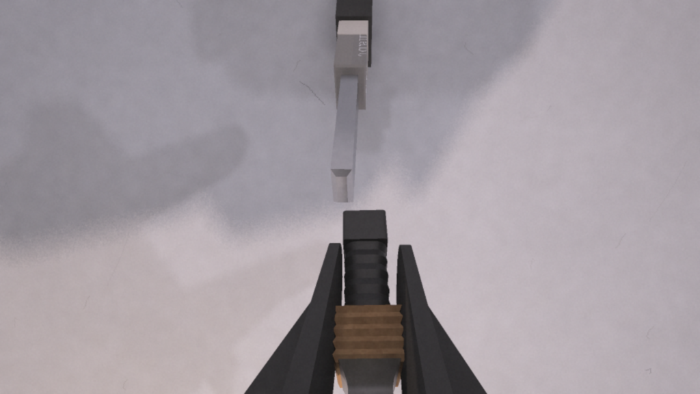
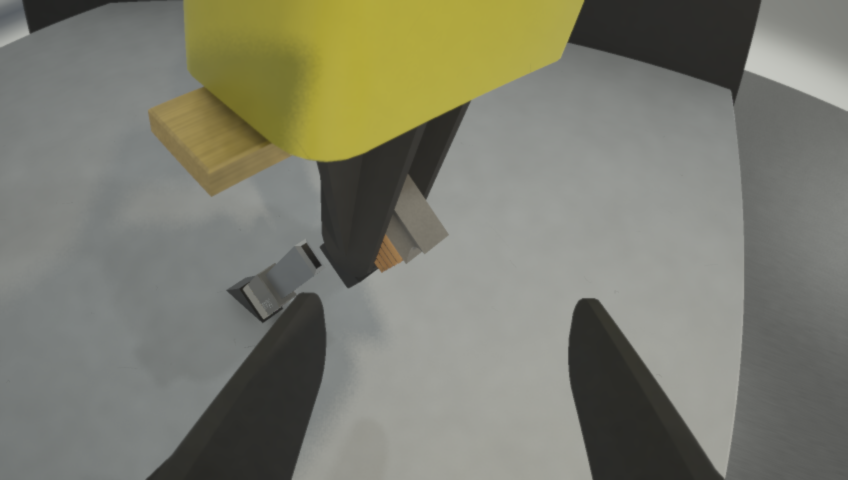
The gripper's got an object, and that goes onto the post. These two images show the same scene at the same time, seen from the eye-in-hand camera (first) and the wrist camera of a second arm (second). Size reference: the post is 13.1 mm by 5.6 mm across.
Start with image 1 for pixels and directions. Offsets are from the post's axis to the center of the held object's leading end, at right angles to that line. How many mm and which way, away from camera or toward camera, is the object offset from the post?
7.9 mm away from the camera.
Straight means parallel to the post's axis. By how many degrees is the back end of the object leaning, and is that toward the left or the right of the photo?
3°, toward the right.
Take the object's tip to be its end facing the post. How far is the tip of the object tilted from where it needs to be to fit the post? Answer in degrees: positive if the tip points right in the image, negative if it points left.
-3°
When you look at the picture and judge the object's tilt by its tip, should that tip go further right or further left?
The tip should go further right.
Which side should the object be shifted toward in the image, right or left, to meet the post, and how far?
Left, 6.6 mm
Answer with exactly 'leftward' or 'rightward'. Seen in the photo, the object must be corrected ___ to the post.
leftward
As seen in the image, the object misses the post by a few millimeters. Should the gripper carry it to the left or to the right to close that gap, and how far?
To the left, 6.6 mm
